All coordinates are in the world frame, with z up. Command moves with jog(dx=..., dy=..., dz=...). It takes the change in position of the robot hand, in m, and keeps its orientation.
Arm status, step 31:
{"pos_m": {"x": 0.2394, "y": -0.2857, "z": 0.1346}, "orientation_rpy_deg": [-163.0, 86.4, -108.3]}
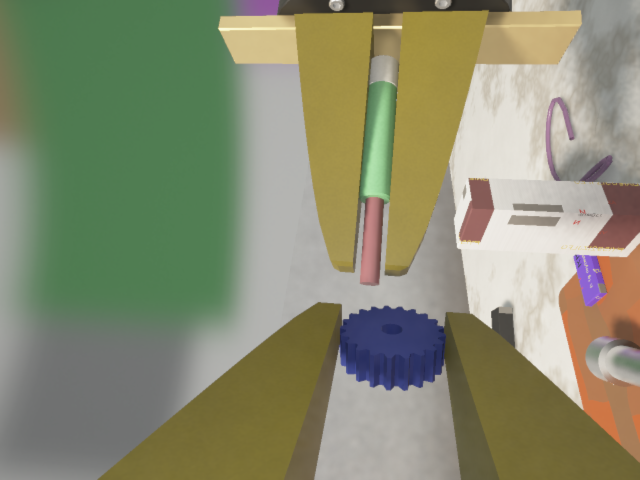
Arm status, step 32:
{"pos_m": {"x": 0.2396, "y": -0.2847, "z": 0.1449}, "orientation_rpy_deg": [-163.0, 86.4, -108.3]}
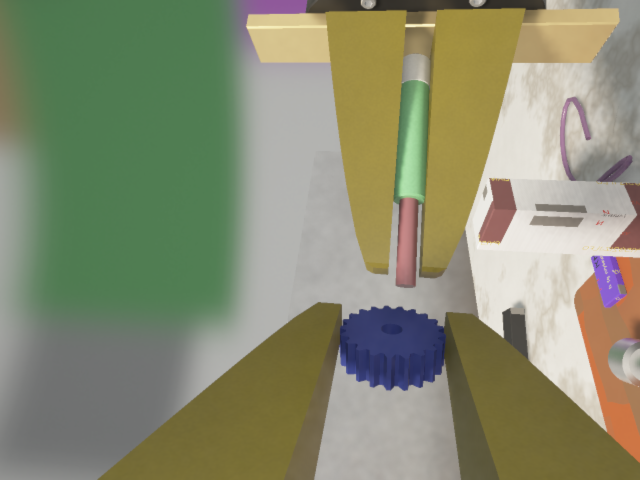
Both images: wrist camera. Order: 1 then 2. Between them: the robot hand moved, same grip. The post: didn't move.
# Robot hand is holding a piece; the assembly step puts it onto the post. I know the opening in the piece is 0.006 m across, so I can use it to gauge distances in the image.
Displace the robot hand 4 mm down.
jog(dx=0.0000, dy=0.0000, dz=-0.0040)

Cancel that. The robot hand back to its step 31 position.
jog(dx=-0.0002, dy=-0.0010, dz=-0.0103)
